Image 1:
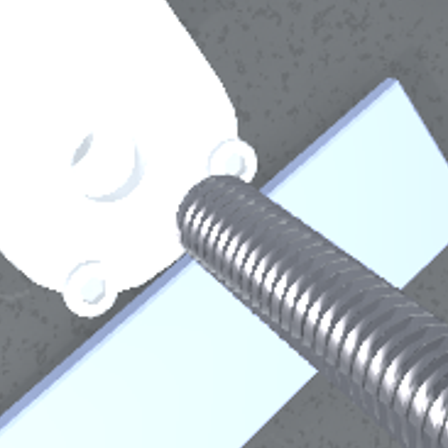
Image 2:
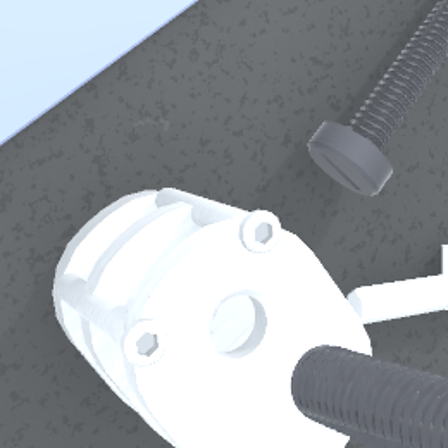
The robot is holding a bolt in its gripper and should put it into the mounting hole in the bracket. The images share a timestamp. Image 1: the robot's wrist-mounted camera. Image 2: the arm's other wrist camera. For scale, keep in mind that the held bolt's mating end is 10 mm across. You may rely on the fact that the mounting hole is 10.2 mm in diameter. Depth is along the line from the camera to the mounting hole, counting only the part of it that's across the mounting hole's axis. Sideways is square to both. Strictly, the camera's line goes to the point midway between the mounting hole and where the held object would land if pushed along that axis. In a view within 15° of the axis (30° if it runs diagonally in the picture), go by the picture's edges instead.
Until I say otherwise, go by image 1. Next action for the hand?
Tilt the bolt's back end 5 degrees up in the image and 6 degrees toward the camera, pivoting on its leading end. Shift the bolt 1 mm down in the image and 1 mm toward the camera. Then push it straight in.
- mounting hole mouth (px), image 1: (112, 166)
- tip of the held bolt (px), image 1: (214, 215)
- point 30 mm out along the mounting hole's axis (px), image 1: (206, 220)
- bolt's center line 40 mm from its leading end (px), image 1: (439, 394)
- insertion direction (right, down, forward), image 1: [-0.48, -0.03, 0.87]
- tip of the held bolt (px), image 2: (321, 381)
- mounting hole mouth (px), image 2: (242, 328)
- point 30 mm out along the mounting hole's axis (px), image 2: (338, 382)
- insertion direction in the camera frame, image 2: [-0.55, 0.03, 0.83]
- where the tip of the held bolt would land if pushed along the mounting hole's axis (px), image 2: (232, 330)
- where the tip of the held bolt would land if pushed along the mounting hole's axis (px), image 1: (125, 165)
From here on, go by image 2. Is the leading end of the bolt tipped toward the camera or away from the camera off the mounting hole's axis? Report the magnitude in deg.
away, 6 degrees
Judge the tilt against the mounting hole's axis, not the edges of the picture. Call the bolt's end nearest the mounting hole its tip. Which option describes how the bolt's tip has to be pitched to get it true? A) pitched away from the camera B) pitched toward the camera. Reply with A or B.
B
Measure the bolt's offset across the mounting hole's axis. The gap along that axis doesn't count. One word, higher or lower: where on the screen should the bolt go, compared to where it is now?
higher
